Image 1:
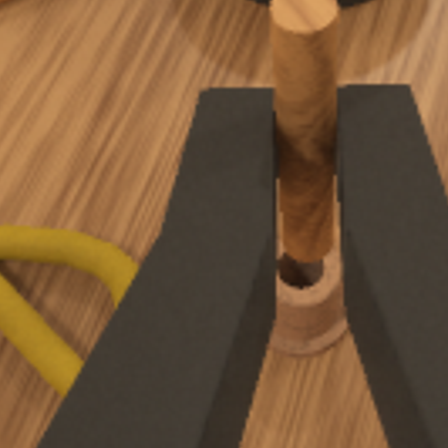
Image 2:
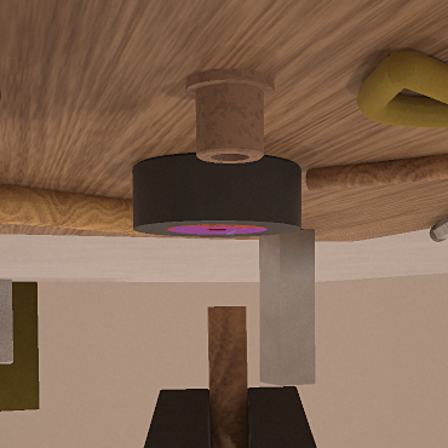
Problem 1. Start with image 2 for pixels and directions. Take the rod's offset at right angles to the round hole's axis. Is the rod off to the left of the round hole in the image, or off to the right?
It's off to the left.
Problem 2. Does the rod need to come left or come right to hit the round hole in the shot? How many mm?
Right, 0.8 mm
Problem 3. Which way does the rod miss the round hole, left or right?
left
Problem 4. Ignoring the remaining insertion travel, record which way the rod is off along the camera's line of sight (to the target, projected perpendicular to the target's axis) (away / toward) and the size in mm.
Toward, 11.8 mm
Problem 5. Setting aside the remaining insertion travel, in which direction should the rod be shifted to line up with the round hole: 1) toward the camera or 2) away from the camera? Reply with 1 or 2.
2
